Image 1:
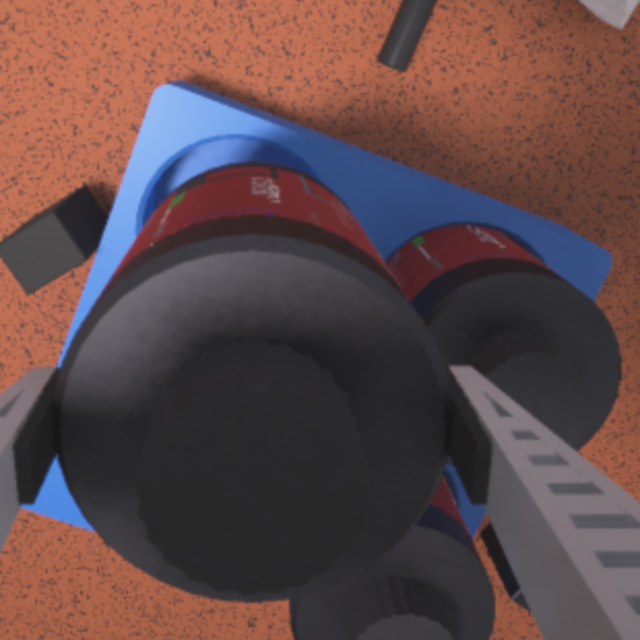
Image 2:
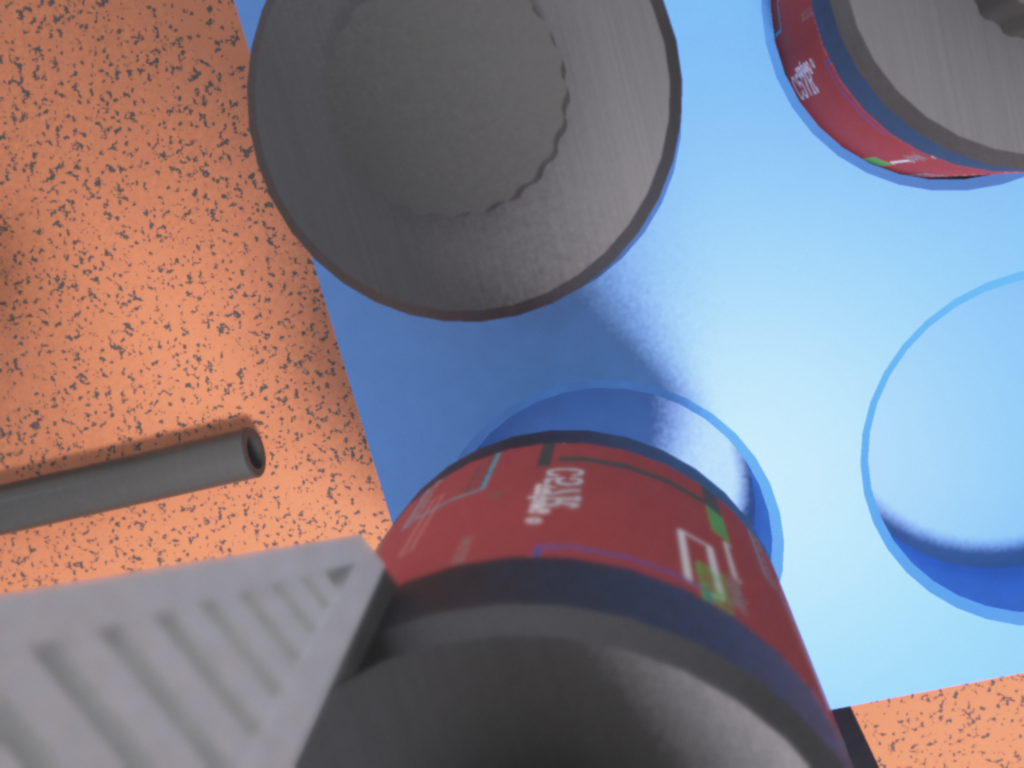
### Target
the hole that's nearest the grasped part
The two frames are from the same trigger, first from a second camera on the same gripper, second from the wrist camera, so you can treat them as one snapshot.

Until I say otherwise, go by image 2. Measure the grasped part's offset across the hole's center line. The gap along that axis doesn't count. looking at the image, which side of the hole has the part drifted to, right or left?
left
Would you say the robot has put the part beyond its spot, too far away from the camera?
No
